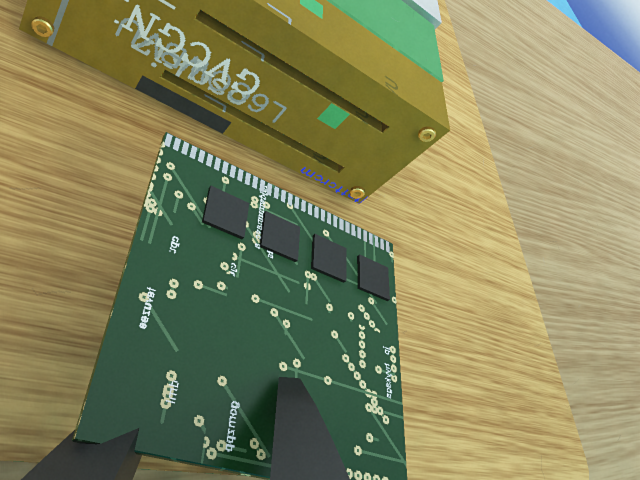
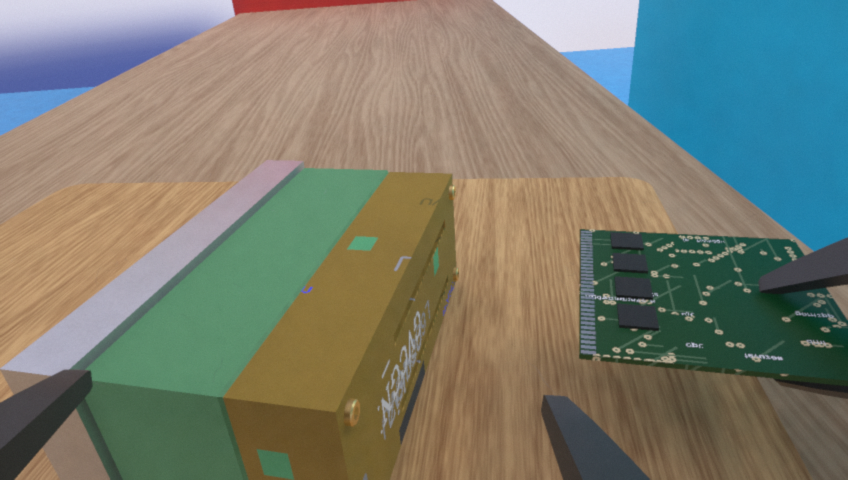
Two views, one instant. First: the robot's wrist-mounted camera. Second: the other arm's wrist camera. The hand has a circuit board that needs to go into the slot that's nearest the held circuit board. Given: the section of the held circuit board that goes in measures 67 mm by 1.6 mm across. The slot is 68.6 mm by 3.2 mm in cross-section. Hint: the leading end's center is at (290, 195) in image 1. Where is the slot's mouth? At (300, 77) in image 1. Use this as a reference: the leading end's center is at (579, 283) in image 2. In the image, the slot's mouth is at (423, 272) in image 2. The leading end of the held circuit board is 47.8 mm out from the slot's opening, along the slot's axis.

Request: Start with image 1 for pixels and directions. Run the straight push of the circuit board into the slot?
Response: Yes. It's lined up and straight, so slide it straight in.
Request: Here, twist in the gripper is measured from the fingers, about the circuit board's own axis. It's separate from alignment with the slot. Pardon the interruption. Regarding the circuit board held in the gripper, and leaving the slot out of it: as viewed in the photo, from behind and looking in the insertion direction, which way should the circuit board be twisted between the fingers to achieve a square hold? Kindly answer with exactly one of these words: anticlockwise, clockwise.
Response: anticlockwise
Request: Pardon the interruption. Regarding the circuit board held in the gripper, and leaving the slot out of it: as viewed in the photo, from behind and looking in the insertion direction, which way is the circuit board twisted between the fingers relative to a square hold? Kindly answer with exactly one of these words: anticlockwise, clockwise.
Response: clockwise
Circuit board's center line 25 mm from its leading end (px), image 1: (283, 279)
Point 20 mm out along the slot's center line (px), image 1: (297, 122)
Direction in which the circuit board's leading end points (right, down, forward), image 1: [0.03, -0.80, 0.60]
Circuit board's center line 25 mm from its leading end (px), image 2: (669, 289)
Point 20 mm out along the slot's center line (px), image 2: (486, 277)
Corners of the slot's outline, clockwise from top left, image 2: (444, 219), (445, 227), (395, 345), (394, 335)
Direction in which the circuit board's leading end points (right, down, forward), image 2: [-0.97, -0.06, 0.23]
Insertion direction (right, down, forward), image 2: [-0.97, -0.05, 0.23]
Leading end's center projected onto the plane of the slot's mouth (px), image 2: (423, 272)
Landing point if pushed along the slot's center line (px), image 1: (299, 76)
